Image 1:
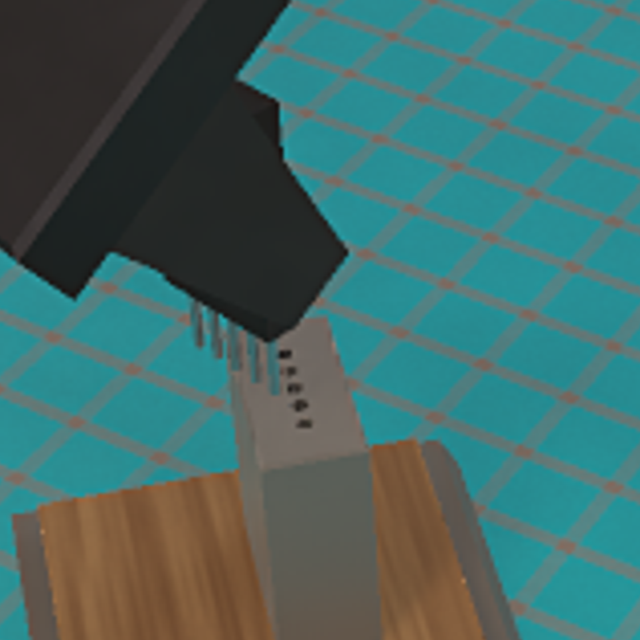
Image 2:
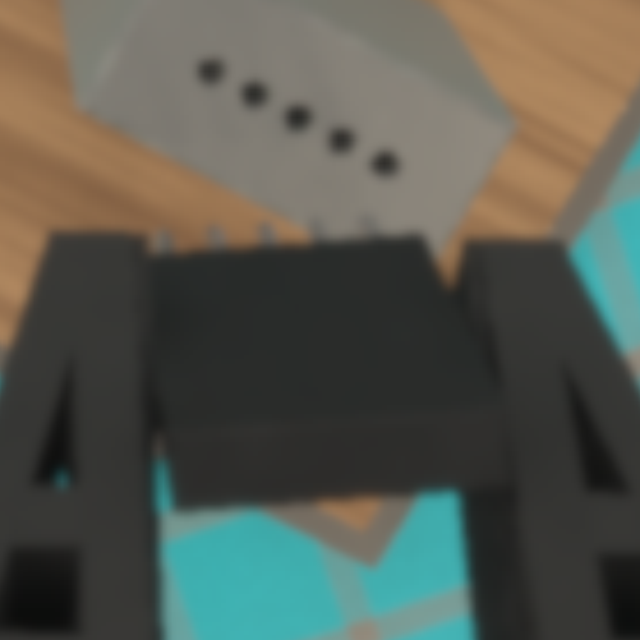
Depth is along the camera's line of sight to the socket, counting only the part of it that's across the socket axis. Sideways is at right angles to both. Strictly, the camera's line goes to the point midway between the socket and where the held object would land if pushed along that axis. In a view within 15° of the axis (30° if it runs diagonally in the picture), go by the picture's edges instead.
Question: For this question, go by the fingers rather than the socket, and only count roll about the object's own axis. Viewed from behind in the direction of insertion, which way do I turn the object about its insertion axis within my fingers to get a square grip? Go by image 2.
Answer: Clockwise
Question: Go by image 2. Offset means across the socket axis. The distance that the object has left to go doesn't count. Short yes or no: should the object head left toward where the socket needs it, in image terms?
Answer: No
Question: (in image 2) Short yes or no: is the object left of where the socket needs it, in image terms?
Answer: Yes
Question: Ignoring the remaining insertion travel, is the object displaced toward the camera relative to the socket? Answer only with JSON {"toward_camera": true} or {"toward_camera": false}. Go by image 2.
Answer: {"toward_camera": false}
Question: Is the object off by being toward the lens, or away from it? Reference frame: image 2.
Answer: Away from the lens, 3.7 mm.
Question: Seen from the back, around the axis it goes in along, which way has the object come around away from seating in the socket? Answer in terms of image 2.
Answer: Counterclockwise
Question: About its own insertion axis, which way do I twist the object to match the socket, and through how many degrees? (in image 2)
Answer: Clockwise, through 33 degrees.
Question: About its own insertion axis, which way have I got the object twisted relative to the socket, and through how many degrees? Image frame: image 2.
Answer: Counterclockwise, through 33 degrees.
